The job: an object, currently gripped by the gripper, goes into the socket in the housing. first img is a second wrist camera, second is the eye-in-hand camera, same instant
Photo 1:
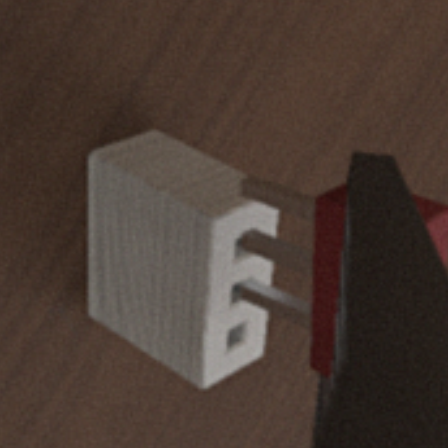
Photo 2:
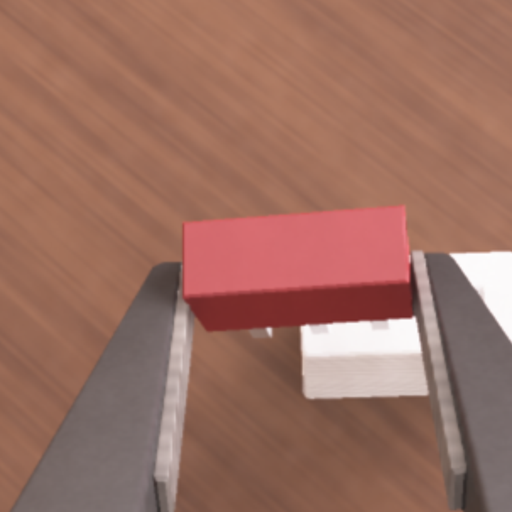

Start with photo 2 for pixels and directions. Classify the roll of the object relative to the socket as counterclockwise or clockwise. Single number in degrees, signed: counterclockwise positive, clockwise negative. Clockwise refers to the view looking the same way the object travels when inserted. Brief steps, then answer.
Across its tip, its midline runs from (253, 329) to (389, 321)
Matched to the socket, that would run from (253, 329) to (389, 321)
So it's rolled about 0°
Answer: 0

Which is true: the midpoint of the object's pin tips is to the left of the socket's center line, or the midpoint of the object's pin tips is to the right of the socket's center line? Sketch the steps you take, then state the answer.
Tip at (320, 325), socket at (409, 303)
Gap along the axis ≈ 3.3 mm
Pushed straight in, it lands at (320, 332)
Its miss has a component of 84.1 px left
Scale that way ≈ 7.33 px/mm
Offset = 84.1 / 7.33 = 11.5 mm
Answer: left

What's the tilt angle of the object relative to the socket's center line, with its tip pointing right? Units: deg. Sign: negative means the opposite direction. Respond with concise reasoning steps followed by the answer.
Tip at (320, 325)
20 mm back along its center line: (303, 278)
If it were straight, that would be at (321, 277)
The difference has a component of 18.1 px left
At about 8.47 px/mm, that's 18.1 / 8.47 = 2.1 mm
Its tail end leans asin(2.1 / 20) = 6° that way, so its tip points right
Answer: +6

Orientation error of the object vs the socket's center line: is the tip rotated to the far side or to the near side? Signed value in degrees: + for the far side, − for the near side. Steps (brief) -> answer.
Tip at (320, 325)
20 mm back along its center line: (303, 278)
If it were straight, that would be at (321, 277)
The difference has a component of 3.3 px to the near side
At about 8.04 px/mm, that's 3.3 / 8.04 = 0.4 mm
Its tail end leans asin(0.4 / 20) = 1° that way, so its tip points to the far side
Answer: +1

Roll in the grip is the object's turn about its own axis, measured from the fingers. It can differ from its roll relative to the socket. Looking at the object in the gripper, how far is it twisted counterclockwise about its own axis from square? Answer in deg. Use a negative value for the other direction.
0

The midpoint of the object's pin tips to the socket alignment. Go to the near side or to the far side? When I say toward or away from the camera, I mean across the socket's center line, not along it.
far side

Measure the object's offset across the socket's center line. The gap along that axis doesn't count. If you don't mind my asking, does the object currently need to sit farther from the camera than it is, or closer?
farther
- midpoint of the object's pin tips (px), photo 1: (246, 238)
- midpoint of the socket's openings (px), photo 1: (241, 293)
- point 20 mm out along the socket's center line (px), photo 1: (345, 353)
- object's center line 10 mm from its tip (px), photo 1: (301, 260)
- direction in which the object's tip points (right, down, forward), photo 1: [-0.76, -0.33, 0.56]
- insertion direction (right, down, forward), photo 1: [-0.75, -0.42, 0.50]
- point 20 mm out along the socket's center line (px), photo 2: (422, 253)
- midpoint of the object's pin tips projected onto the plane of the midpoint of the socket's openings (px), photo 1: (229, 229)
